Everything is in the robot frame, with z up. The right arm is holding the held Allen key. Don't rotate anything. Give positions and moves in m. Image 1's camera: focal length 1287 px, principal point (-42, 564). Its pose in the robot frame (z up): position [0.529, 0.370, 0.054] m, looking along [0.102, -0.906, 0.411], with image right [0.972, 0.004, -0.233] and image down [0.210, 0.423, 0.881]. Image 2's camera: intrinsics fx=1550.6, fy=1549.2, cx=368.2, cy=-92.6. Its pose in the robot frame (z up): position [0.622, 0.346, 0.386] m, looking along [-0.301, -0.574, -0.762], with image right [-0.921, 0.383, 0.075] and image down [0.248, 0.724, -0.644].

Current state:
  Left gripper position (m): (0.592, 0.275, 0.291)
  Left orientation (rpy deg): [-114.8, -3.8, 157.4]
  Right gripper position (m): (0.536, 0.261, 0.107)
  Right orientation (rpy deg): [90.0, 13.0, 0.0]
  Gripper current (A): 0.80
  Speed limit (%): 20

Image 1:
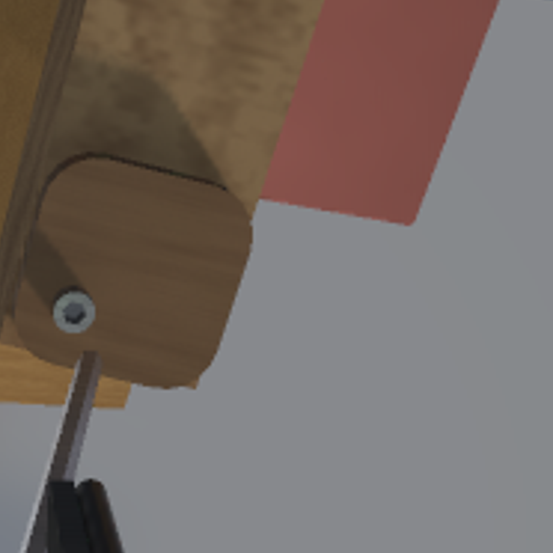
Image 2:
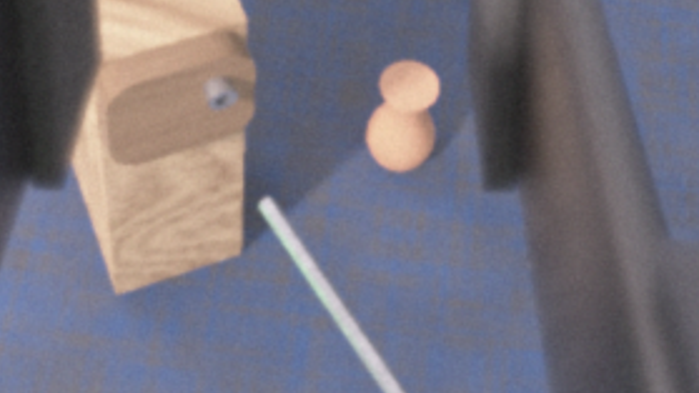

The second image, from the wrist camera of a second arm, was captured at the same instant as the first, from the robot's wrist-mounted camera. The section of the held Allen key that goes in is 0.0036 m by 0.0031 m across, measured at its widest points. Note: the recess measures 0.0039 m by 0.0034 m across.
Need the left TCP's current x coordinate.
0.592
